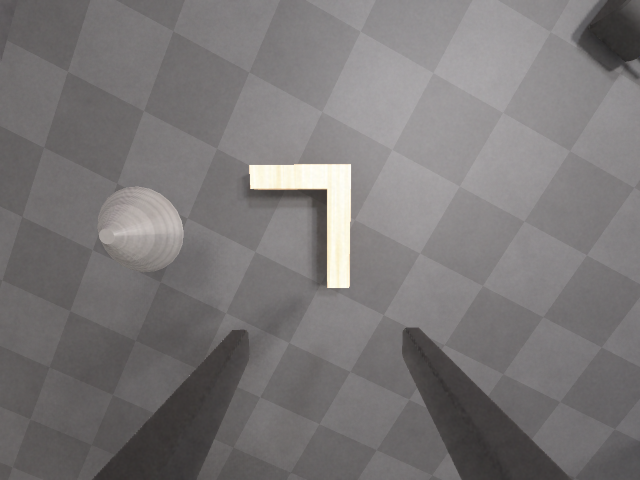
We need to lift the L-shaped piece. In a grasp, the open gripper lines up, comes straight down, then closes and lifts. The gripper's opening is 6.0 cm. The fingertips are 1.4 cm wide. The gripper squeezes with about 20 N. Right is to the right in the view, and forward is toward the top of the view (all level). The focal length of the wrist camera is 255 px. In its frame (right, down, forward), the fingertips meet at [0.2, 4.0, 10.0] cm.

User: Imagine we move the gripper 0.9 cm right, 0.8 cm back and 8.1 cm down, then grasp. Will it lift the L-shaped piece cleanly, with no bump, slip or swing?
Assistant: No.
